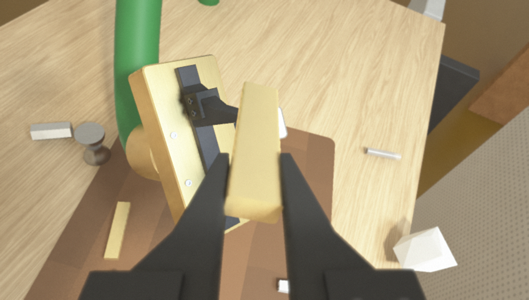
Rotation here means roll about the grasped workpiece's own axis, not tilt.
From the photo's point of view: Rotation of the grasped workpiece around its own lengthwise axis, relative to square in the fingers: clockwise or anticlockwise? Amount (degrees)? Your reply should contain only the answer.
13 degrees clockwise

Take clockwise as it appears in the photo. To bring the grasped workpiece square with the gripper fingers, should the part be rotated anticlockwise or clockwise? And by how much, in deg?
13 degrees anticlockwise

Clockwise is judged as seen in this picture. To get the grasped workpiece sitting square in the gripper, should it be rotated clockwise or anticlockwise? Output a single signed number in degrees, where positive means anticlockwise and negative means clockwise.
13
